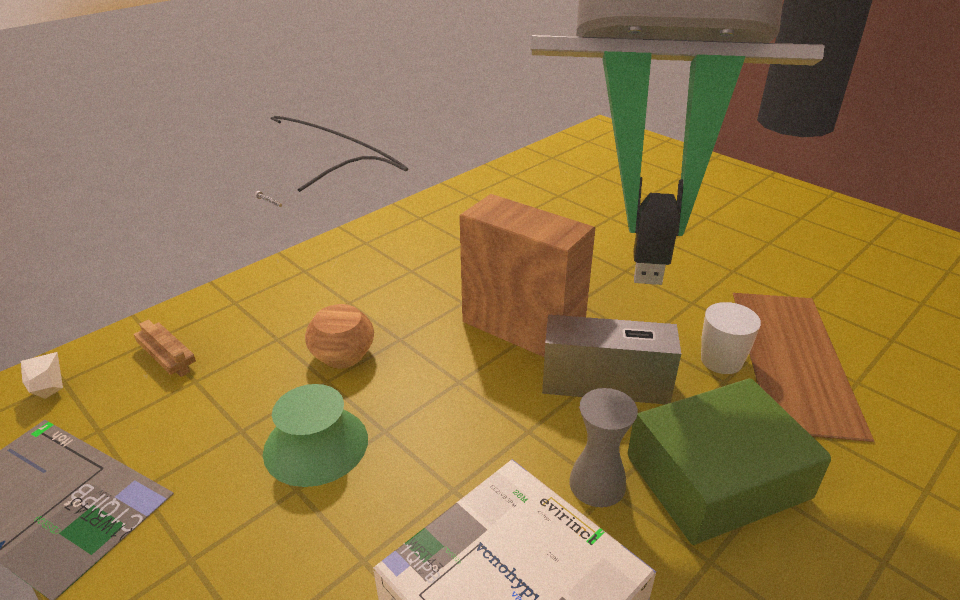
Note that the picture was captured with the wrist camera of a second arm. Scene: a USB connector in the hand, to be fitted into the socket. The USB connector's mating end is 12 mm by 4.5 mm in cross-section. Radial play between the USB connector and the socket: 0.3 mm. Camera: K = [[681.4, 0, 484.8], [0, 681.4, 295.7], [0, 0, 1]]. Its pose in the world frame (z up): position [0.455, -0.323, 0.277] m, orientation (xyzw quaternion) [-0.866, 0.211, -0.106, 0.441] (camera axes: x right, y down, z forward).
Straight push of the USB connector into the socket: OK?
Yes. It's lined up and straight, so guide it straight in.
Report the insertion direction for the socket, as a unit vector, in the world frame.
[0.00, 0.00, -1.00]
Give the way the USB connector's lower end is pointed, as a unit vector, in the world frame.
[0.00, 0.00, -1.00]
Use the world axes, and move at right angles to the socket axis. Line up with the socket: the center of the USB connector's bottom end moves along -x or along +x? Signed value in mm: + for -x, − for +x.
0
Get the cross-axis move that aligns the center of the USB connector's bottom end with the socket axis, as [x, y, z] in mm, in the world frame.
[0.0, 0.0, 0.0]
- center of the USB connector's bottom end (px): (647, 281)
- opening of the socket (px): (639, 334)
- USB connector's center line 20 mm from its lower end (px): (654, 242)
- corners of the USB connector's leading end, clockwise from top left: (633, 277), (661, 279), (662, 285), (634, 283)
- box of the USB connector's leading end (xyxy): [633, 277, 662, 285]
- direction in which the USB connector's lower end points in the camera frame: [0.00, 0.81, 0.59]
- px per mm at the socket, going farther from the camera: 1.3
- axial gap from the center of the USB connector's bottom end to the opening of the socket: 30 mm
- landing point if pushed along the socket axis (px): (639, 334)
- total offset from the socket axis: 0 mm
